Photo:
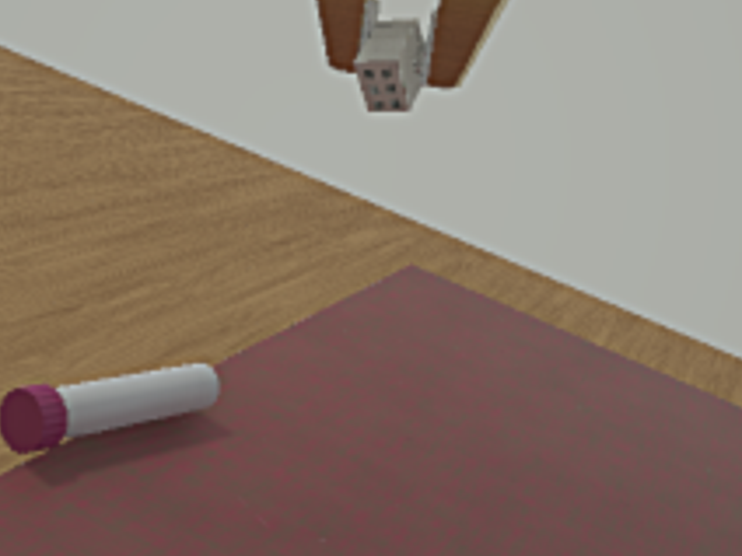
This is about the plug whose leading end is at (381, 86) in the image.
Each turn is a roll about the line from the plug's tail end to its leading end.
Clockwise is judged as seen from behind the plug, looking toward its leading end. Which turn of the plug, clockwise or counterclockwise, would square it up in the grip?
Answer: Counterclockwise
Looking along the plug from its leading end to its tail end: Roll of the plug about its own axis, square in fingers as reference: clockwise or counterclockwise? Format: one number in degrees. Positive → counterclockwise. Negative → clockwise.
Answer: 16
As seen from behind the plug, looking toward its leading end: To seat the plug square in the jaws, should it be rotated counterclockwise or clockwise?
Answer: Counterclockwise
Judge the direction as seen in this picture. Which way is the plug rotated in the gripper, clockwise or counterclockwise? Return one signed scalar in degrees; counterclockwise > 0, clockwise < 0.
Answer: 16
